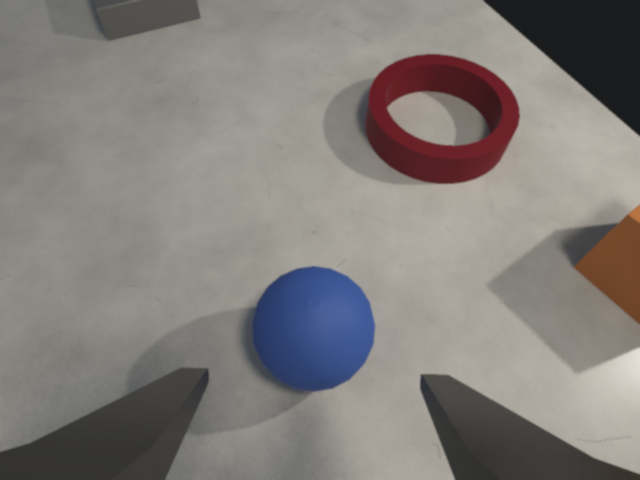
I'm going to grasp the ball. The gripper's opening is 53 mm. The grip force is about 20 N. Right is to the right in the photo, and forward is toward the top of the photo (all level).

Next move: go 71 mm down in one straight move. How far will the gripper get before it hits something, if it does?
All the way
